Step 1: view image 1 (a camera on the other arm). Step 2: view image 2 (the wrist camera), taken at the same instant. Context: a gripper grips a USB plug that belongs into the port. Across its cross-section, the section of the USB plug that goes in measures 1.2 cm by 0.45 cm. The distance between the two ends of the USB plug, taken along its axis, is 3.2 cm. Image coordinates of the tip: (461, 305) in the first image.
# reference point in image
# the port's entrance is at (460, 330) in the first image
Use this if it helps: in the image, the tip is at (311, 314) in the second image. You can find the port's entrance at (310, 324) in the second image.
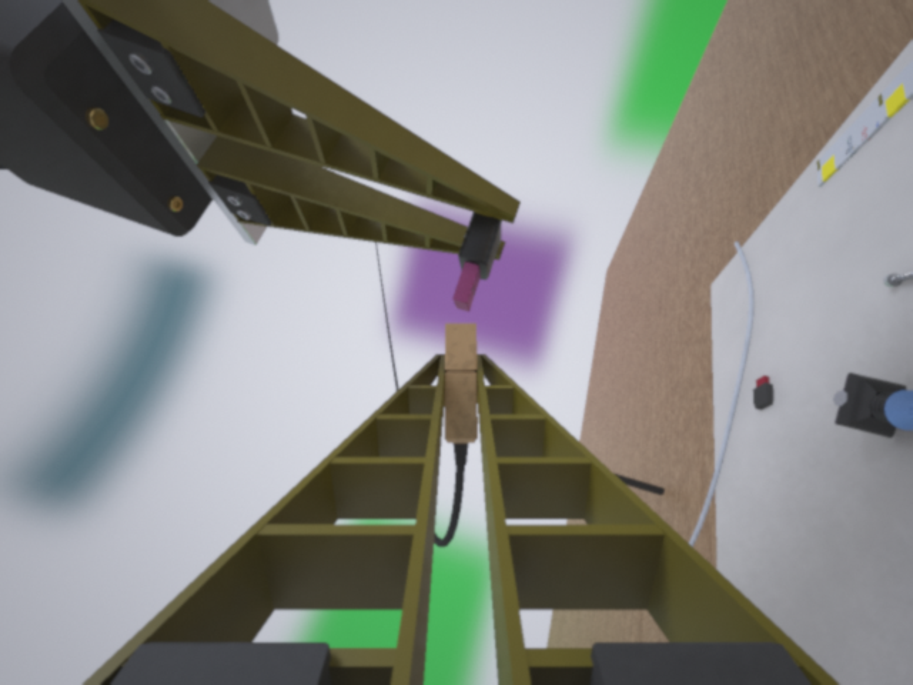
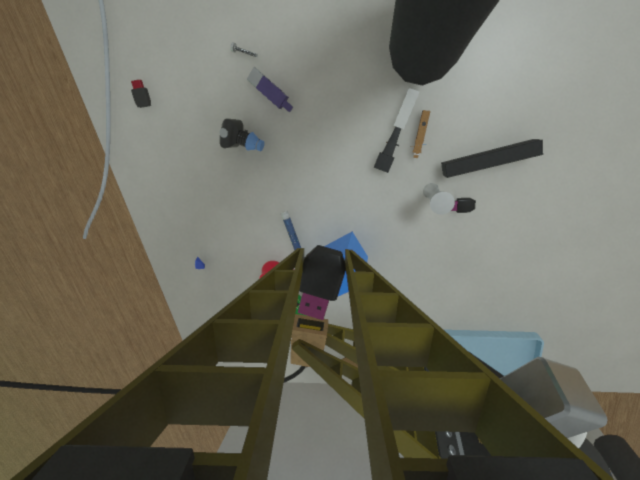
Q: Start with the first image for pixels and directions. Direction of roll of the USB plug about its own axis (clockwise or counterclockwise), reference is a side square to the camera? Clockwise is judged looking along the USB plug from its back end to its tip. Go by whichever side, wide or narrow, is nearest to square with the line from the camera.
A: Clockwise
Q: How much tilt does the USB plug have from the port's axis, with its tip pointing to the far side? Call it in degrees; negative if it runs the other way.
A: 7
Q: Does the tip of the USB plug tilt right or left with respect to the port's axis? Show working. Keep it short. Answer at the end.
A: Tip at (461, 305)
20 mm back along its center line: (481, 245)
If it were straight, that would be at (461, 245)
The difference has a component of 20.0 px right
At about 3.19 px/mm, that's 20.0 / 3.19 = 6.3 mm
Its back end leans asin(6.3 / 20) = 18° that way, so its tip points left
So: Left
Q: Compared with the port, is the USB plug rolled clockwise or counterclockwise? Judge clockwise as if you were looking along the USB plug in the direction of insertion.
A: Clockwise
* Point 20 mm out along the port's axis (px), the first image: (460, 268)
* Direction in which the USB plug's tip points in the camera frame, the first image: [-0.31, 0.94, -0.10]
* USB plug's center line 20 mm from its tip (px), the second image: (321, 275)
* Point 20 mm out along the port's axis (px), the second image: (313, 296)
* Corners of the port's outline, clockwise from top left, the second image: (298, 317), (324, 322), (323, 331), (296, 327)
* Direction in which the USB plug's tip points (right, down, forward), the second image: [-0.24, 0.90, 0.35]
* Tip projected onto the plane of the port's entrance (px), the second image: (310, 324)
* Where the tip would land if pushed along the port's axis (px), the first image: (461, 331)
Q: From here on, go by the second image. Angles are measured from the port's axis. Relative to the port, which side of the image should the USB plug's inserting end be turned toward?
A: Right
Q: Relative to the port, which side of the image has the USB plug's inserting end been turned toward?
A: Left
